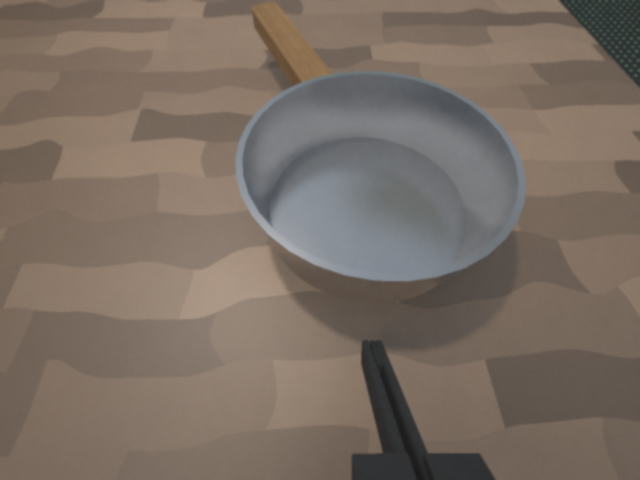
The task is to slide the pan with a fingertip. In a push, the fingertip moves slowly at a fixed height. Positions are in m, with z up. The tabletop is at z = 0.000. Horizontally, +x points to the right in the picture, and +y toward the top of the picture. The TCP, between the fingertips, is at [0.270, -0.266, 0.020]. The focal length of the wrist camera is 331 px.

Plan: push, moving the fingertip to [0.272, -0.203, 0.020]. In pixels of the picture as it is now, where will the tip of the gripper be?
[365, 234]

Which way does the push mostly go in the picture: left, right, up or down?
up

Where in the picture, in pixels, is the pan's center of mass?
[363, 181]

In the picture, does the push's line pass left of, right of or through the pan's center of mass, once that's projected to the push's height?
Through it

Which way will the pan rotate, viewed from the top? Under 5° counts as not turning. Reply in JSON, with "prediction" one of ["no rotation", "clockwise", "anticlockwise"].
{"prediction": "no rotation"}

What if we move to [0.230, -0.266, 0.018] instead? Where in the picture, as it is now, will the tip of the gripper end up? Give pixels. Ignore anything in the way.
[279, 354]

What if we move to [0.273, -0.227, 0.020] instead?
[369, 273]

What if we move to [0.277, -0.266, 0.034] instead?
[392, 346]
